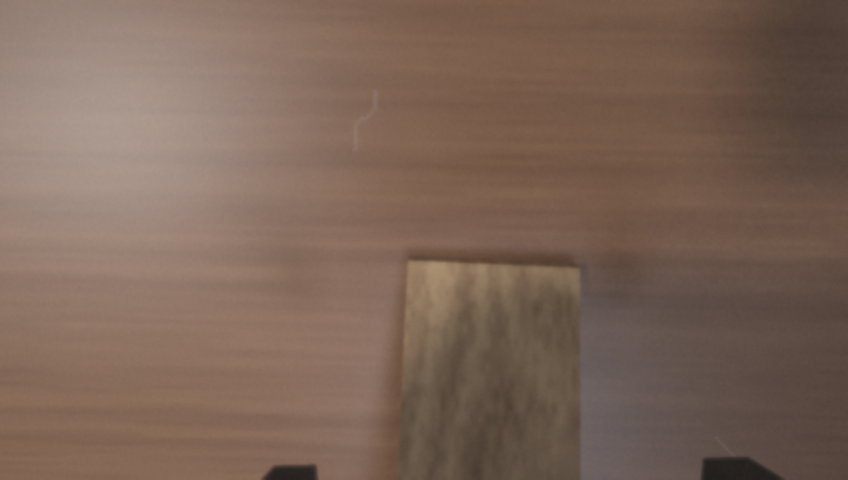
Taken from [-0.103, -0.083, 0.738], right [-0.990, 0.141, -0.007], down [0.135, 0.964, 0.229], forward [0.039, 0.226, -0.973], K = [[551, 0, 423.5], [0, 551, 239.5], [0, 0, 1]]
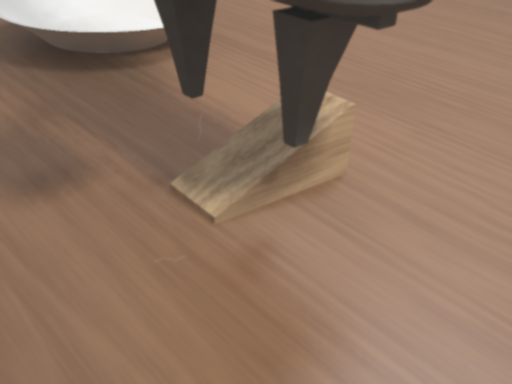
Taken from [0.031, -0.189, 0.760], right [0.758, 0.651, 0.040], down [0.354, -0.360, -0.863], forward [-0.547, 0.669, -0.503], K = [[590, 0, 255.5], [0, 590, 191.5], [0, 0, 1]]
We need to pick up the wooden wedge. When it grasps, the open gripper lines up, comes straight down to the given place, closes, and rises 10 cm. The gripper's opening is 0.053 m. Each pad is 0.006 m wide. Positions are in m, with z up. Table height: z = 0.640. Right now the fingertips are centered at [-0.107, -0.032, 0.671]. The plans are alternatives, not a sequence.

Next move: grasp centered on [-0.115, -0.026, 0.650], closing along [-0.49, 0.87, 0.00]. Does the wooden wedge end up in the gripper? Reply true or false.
false

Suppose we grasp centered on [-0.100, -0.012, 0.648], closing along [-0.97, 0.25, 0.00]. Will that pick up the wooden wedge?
Yes.

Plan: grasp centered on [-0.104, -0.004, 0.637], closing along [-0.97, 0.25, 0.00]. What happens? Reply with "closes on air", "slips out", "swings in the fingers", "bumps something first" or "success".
bumps something first
